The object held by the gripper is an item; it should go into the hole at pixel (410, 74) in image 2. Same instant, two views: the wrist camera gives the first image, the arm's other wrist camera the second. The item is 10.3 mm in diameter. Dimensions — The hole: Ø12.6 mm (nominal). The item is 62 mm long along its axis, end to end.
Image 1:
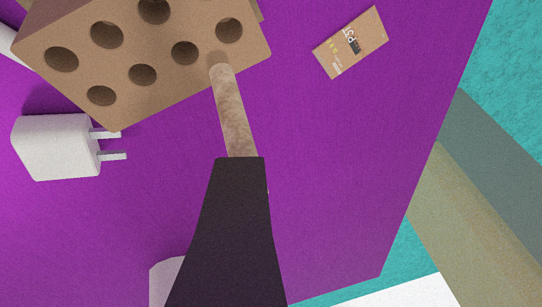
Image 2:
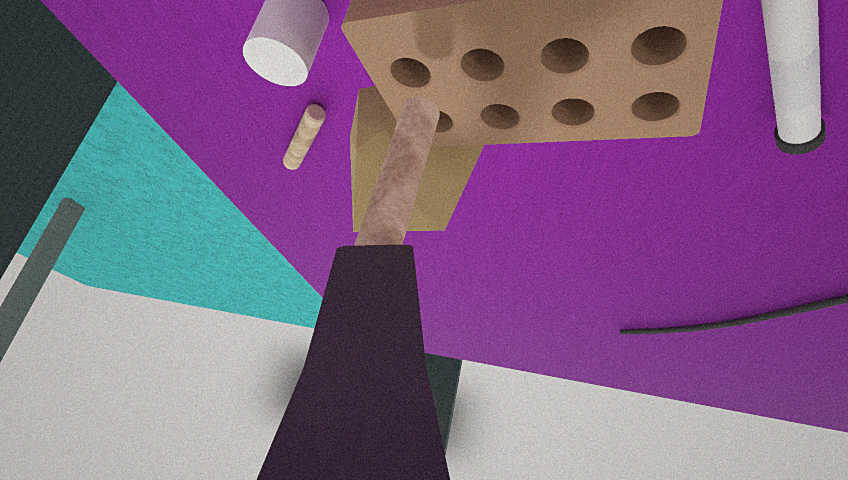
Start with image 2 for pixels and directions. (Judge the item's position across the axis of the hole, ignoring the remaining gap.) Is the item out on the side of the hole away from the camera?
No
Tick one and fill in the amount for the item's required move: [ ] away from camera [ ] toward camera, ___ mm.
Away from camera, 9 mm
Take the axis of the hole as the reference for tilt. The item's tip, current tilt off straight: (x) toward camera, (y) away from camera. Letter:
y
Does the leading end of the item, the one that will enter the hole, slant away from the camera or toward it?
away
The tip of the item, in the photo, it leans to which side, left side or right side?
right
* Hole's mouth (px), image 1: [229, 31]
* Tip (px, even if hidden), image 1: [220, 70]
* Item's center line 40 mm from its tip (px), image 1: [240, 145]
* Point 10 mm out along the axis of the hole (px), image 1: [233, 43]
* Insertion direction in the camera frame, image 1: [-0.25, -0.73, 0.64]
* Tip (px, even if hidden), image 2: [421, 108]
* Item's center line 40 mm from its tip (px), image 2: [383, 228]
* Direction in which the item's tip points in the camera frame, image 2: [0.22, -0.82, 0.52]
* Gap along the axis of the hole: 18 mm
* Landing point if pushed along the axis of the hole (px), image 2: [434, 60]
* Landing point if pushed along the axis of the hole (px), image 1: [215, 49]
